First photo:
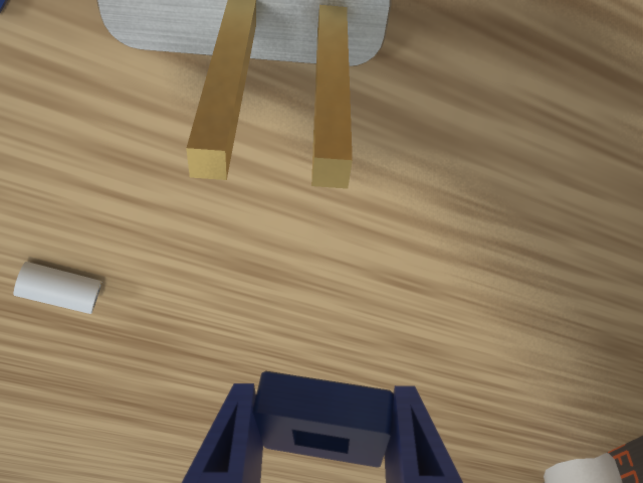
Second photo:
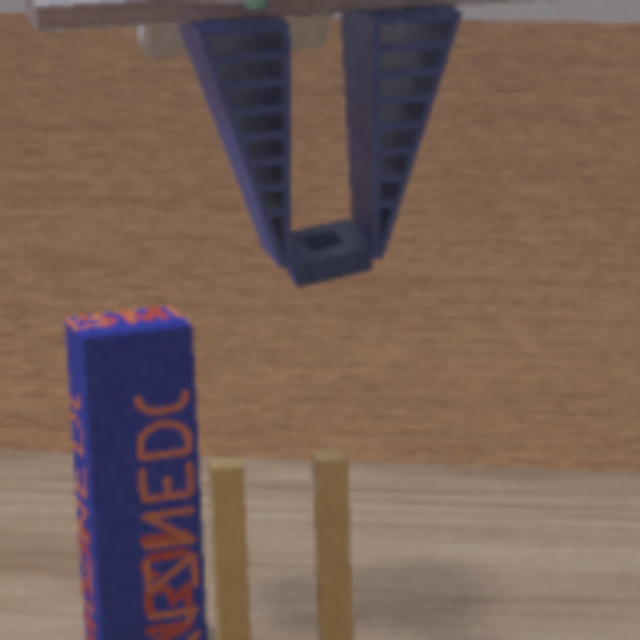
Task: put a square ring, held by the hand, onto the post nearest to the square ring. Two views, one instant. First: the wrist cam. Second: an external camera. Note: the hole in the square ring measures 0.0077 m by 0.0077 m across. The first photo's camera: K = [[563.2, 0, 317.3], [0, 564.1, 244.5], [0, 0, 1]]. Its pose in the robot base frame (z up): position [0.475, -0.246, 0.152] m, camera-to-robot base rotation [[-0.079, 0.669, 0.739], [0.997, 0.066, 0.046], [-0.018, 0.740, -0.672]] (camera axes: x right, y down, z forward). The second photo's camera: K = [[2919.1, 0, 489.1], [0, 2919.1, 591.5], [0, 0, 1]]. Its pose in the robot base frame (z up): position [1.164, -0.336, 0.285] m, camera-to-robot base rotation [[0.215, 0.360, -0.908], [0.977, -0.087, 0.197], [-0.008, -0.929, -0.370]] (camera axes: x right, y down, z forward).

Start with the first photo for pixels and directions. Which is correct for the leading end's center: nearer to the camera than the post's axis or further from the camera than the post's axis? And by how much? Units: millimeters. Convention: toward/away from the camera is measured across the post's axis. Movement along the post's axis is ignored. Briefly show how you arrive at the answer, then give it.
The first photo: leading end at (327, 402), post at (331, 173)
The second photo: leading end at (325, 264), post at (330, 455)
Let g be the gap along the axis, d the offset away from the first photo's camera, and s the offset to the right in the first photo
s ≈ -0.5 mm
In the first photo it looks 32.0 mm out along the axis: 0.65 g + 0.76 d = 32.0
In the second photo it looks 41.8 mm out along the axis: 0.95 g - 0.32 d + 0.08 s = 41.8
Solving: g = 45.2 mm, d = 3.4 mm
Answer: 3.4 mm further

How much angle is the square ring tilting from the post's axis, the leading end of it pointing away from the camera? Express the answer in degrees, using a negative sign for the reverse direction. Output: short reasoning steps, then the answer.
Leading end at (327, 402)
10 mm back along its center line: (315, 475)
If it were straight, that would be at (326, 473)
The difference has a component of 3.9 px further from the camera
At about 2.84 px/mm, that's 3.9 / 2.84 = 1.4 mm
Its tail end leans asin(1.4 / 10) = 8° that way, so its leading end points nearer to the camera
Answer: -8

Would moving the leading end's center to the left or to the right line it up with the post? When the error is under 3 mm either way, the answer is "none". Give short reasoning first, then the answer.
Leading end at (327, 402), post at (331, 173)
Gap along the axis ≈ 45.4 mm
Pushed straight on, it lands at (328, 186)
Its miss has a component of 2.6 px to the left
Scale that way ≈ 5.17 px/mm
Offset = 2.6 / 5.17 = 0.5 mm
Answer: none

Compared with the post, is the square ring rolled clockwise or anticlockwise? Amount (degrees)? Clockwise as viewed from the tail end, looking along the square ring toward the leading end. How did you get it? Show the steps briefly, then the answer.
Across its leading end, its midline runs from (267, 392) to (388, 411)
Matched to the post, that would run from (266, 390) to (388, 413)
So it's rolled about 5° anticlockwise
Answer: 5° anticlockwise

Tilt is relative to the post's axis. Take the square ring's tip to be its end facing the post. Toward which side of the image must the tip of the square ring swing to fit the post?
Left

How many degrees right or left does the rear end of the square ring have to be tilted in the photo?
9° right.
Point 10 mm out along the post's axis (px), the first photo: (331, 210)
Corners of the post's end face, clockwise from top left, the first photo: (314, 157), (352, 160), (347, 188), (311, 186)
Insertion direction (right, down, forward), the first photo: [0.02, -0.74, 0.67]
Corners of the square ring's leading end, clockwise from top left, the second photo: (277, 258), (353, 240), (374, 270), (297, 288)
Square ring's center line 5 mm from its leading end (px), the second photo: (322, 243)
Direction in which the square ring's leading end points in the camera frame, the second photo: [0.11, 0.84, 0.53]
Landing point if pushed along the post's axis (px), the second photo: (331, 459)

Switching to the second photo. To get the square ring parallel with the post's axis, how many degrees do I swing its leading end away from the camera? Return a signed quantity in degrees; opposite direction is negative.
-10

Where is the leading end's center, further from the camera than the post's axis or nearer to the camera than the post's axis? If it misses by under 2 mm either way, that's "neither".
Nearer
